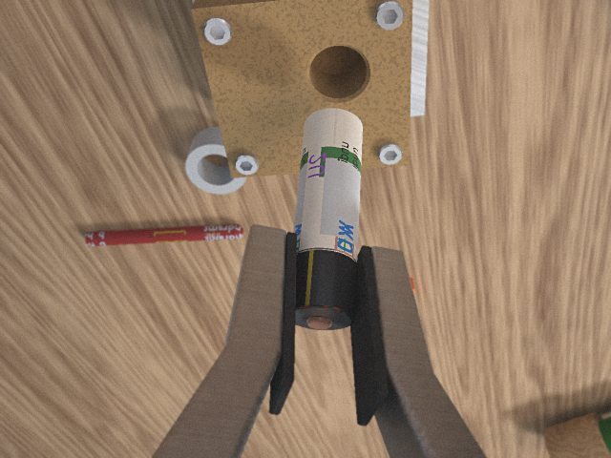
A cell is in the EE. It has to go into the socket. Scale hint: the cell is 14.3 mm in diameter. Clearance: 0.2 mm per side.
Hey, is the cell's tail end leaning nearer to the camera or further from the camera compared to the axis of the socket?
further

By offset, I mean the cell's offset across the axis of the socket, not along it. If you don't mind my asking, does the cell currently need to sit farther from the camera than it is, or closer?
closer

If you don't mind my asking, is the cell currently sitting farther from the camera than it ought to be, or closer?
farther

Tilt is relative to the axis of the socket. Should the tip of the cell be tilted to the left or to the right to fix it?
The tip should be tilted to the left.

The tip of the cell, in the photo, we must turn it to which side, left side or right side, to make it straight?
left

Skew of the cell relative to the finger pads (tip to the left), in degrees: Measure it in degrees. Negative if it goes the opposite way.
0

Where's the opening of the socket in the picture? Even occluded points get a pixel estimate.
(338, 74)

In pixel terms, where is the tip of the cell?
(333, 126)

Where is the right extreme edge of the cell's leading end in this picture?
(362, 126)

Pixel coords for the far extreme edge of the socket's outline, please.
(338, 100)

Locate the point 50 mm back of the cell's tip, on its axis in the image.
(319, 319)

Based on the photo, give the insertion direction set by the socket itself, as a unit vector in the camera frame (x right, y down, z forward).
[0.02, -0.68, 0.73]

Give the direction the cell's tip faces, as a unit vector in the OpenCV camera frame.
[0.08, -0.87, 0.48]

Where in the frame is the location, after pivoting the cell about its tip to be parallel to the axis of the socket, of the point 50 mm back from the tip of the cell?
(337, 277)

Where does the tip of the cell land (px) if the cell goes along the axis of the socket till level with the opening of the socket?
(332, 97)
